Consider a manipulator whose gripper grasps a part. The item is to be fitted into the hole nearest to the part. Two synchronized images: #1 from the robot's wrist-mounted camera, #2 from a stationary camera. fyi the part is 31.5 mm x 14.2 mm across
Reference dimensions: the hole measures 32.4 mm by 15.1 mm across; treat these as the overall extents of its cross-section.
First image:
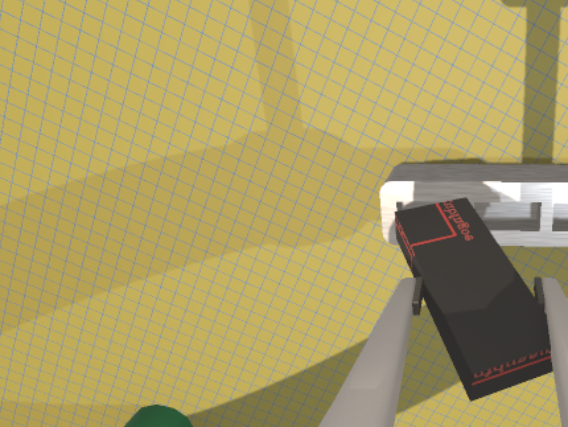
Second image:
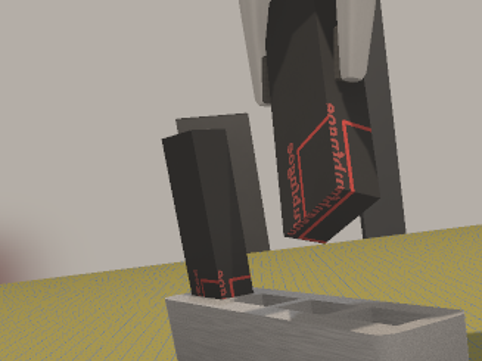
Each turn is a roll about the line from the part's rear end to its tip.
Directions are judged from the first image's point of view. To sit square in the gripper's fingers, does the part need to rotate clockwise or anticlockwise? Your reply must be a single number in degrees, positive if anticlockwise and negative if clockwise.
3.9

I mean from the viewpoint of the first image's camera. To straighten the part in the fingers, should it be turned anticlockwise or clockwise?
Anticlockwise

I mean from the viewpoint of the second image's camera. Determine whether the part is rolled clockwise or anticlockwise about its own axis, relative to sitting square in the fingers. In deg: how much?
3.9° anticlockwise

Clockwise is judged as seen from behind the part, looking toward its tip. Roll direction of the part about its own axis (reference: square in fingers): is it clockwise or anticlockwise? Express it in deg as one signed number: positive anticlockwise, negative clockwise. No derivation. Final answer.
-3.9
